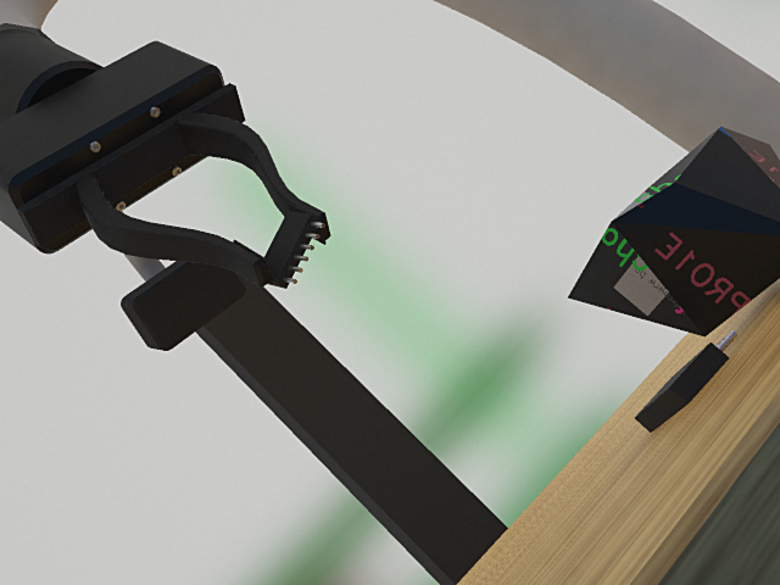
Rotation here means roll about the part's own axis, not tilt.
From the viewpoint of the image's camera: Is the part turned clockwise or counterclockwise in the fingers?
Counterclockwise
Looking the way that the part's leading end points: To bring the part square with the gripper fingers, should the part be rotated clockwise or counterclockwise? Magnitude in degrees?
29° counterclockwise
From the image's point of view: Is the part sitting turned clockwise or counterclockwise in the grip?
Counterclockwise
